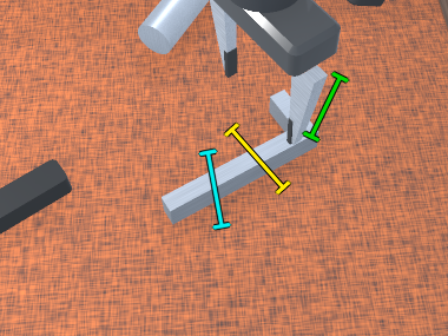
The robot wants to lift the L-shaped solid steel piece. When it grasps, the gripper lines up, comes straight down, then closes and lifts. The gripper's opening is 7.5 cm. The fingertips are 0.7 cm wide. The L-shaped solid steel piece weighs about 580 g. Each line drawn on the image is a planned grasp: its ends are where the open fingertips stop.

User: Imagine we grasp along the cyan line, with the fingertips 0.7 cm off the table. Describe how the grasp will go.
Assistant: It swings in the fingers, since they grip too far from its center of mass.
